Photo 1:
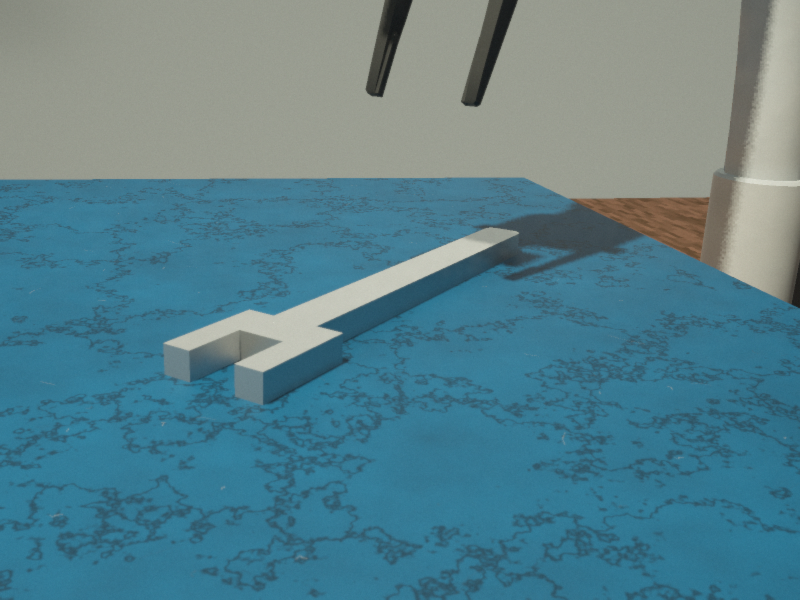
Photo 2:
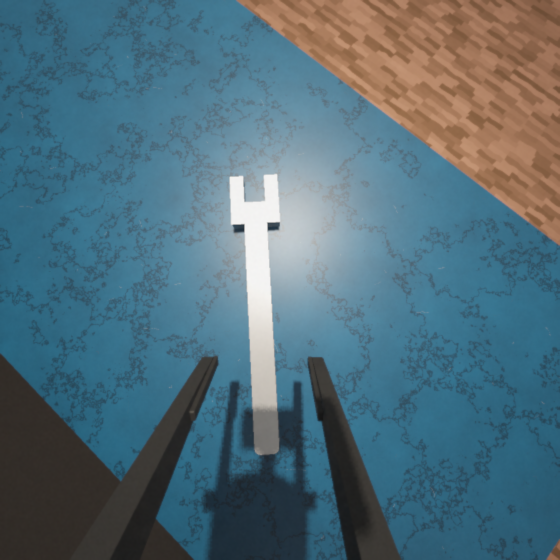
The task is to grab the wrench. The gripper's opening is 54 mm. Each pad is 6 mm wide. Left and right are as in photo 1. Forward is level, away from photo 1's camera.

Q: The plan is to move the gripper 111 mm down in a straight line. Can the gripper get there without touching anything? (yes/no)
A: no
